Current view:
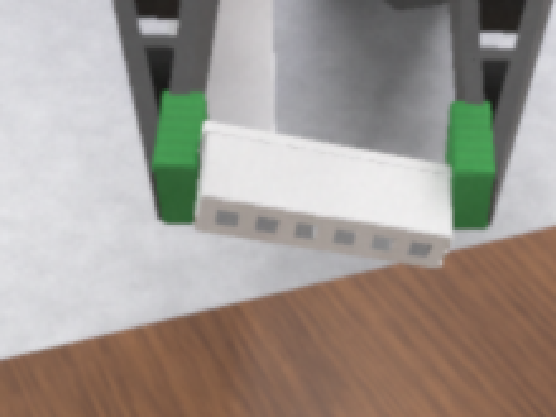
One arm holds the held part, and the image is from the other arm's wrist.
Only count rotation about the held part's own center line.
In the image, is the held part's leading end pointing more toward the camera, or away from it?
toward

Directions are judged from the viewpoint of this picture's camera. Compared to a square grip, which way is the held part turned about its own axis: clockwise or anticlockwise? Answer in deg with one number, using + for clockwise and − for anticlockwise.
+13

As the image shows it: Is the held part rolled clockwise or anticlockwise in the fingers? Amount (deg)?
clockwise, 13°

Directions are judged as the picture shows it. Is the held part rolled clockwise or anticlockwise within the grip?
clockwise

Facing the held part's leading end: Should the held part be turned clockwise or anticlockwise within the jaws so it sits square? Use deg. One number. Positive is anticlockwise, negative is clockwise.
+13
